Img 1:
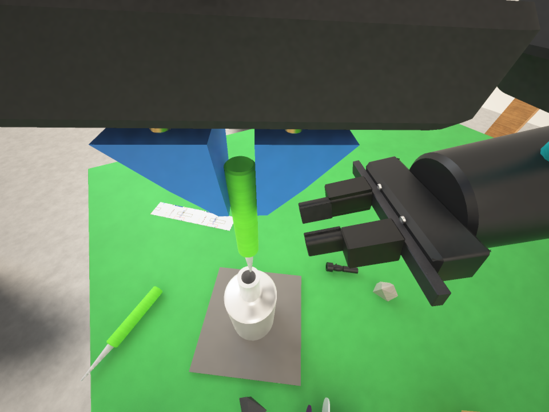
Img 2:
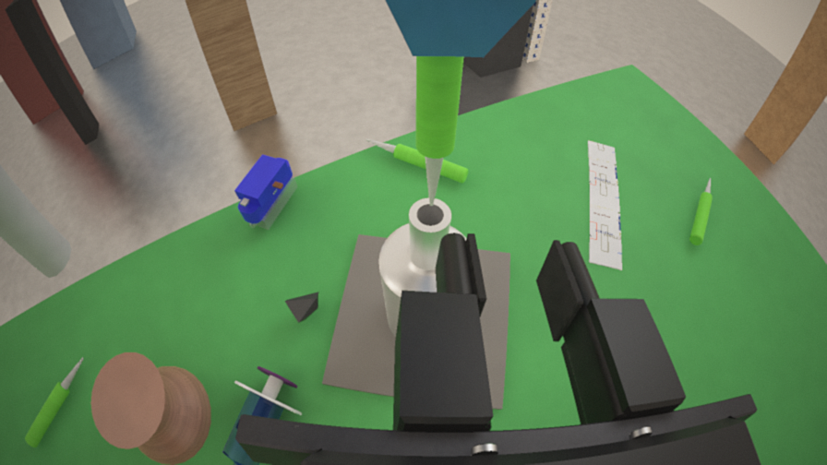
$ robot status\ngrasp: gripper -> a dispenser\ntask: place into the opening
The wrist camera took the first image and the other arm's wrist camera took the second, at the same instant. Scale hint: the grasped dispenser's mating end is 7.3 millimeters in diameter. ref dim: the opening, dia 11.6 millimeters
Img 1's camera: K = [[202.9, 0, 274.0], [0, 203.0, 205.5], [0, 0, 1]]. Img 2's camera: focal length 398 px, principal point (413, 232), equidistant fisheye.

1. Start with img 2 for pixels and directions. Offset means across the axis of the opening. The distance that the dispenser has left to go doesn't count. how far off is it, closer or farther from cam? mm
closer, 2.1 mm
